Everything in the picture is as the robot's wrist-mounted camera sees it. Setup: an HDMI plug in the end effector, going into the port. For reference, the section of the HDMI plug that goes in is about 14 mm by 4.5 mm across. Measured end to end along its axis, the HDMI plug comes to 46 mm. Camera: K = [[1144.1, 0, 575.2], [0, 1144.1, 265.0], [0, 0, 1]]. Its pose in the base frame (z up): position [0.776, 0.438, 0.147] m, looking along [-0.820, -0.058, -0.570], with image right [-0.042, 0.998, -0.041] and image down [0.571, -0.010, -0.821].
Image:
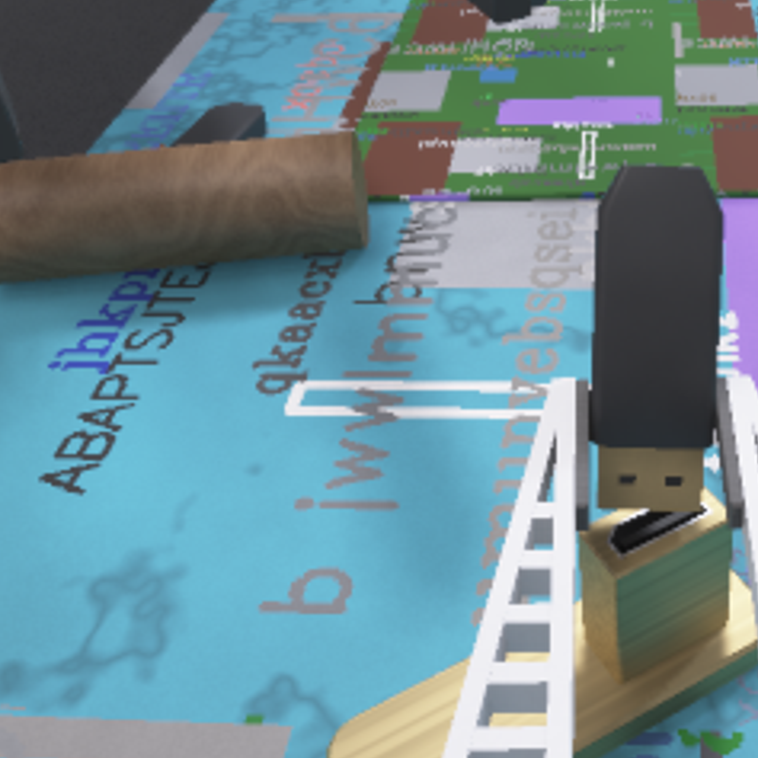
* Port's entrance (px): (655, 522)
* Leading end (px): (648, 505)
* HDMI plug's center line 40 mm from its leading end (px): (659, 210)
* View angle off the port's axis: 43°
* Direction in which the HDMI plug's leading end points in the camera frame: [-0.03, 0.99, 0.12]
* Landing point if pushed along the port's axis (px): (648, 522)
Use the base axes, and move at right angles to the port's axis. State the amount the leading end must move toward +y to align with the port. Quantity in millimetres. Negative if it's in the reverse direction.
1.0
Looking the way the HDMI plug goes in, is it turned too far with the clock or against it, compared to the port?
With it
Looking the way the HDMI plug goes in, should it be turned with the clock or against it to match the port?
Against it
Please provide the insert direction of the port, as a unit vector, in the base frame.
[0.00, 0.00, -1.00]
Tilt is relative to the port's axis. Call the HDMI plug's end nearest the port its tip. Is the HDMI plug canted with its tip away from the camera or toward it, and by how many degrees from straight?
Tip toward the camera, 28°
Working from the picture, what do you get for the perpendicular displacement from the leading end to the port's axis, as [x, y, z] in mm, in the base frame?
[0.0, 1.0, 0.0]
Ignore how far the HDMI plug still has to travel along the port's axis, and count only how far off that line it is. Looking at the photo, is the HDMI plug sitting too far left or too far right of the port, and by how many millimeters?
Too far left, 1.0 mm
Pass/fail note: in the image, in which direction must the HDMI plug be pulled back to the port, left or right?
Right
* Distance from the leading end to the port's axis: 1.0 mm
